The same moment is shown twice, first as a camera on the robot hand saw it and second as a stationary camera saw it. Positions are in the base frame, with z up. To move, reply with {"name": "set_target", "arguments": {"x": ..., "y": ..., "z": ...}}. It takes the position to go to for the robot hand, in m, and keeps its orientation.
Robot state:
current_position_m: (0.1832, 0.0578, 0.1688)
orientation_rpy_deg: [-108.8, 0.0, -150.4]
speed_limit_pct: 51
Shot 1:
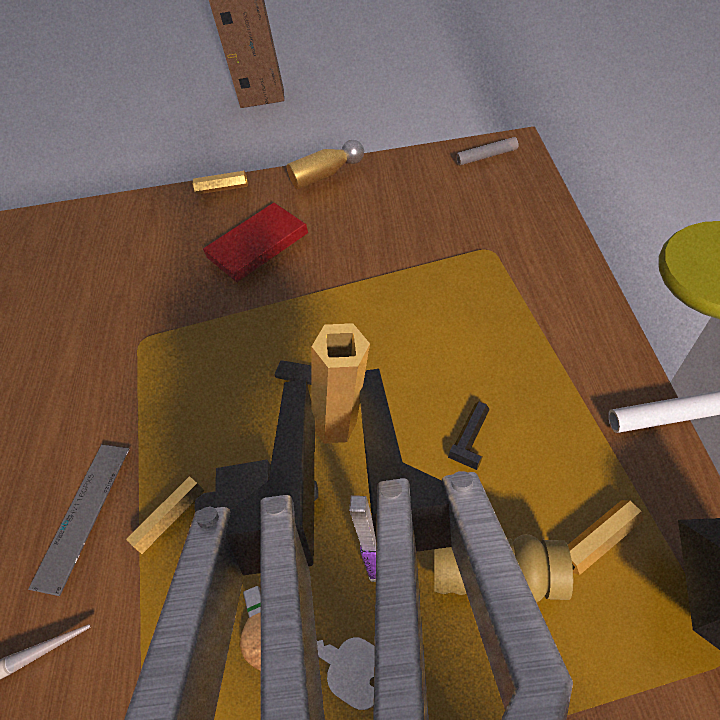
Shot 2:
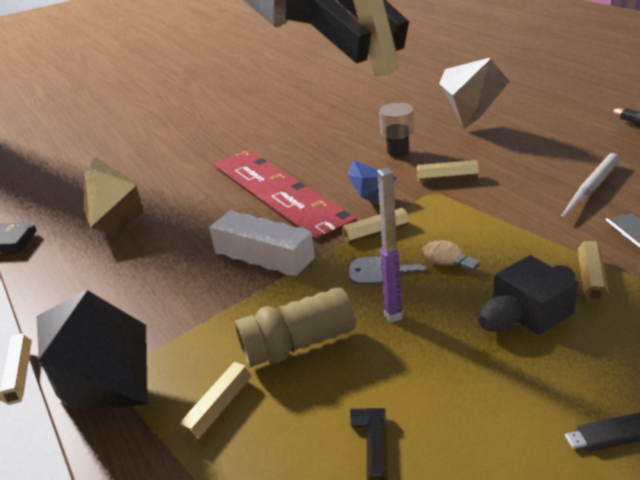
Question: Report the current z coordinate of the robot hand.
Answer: 0.1688 m
